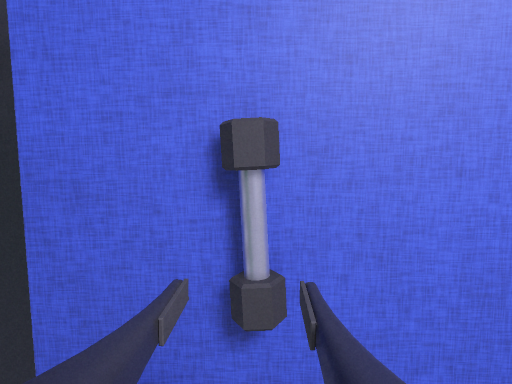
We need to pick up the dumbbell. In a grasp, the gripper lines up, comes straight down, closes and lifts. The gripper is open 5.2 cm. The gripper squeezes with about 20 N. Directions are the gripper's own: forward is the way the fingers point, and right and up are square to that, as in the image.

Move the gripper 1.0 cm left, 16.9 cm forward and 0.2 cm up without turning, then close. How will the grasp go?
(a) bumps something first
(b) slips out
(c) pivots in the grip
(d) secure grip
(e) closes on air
d
